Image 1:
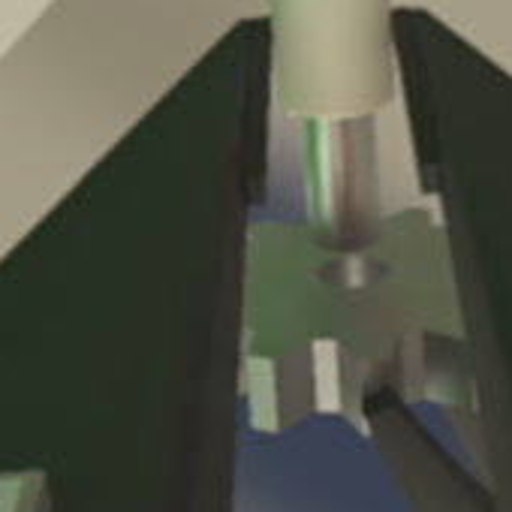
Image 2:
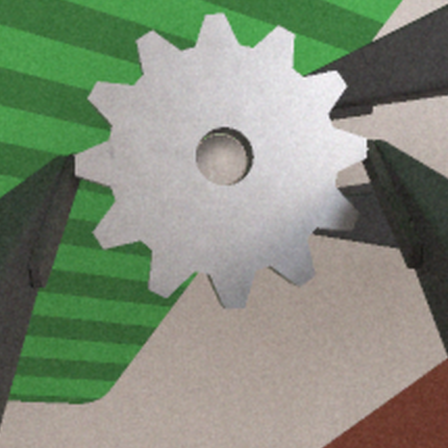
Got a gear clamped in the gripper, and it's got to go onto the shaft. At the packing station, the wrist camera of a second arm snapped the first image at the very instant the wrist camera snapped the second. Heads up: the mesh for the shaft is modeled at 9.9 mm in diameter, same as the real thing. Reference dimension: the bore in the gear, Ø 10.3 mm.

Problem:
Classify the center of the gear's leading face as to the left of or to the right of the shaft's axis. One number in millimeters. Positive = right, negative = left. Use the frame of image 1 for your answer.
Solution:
+0.5
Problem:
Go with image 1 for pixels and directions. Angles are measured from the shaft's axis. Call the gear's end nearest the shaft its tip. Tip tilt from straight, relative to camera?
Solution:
6° away from the camera.
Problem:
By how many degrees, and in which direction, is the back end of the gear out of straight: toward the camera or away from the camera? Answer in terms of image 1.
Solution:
6°, toward the camera
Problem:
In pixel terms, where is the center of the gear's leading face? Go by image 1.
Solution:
(352, 271)
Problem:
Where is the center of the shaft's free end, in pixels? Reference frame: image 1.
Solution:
(345, 234)
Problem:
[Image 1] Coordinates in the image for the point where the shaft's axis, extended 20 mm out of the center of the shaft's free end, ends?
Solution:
(354, 366)
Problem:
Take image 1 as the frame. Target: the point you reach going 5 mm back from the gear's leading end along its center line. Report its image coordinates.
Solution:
(354, 306)
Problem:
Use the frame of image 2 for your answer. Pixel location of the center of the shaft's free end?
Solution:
(220, 160)
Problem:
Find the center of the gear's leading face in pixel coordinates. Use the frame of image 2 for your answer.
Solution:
(219, 160)
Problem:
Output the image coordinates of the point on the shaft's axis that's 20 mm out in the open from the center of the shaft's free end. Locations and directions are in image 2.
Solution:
(219, 150)
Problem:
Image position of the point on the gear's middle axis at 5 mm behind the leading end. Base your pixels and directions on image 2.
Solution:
(222, 158)
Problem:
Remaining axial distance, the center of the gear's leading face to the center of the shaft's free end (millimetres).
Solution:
5.6 mm
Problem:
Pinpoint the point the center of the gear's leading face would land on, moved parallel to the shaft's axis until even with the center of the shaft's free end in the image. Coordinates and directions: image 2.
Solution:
(219, 162)
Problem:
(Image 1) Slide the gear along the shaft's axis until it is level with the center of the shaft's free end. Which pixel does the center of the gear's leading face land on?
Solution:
(349, 233)
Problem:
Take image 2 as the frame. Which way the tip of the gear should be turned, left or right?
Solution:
It should be turned to the right.
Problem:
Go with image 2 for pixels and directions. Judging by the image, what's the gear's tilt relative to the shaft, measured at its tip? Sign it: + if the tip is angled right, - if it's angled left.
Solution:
-6°
